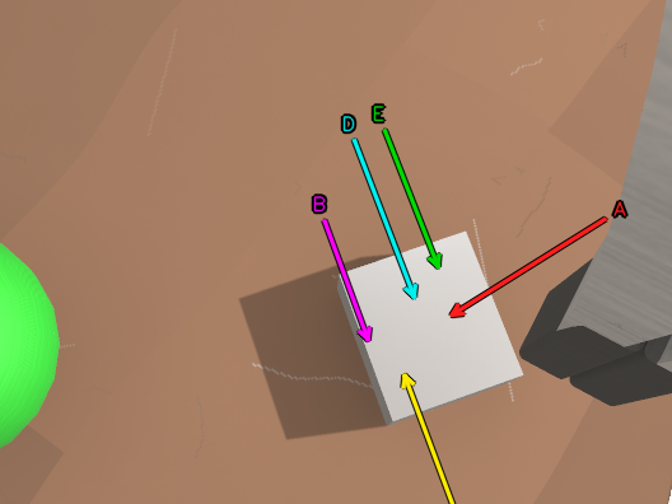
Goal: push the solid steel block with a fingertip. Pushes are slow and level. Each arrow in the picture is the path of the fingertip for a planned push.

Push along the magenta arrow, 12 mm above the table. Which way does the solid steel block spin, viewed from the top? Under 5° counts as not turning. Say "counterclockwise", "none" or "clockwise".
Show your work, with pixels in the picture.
The push goes from (324, 220) to (368, 339).
In the picture, it goes mostly down.
The center of mass is at (425, 329).
The push's line passes left of the center of mass.
Pushing down, left of the center of mass, turns it counterclockwise.
Answer: counterclockwise
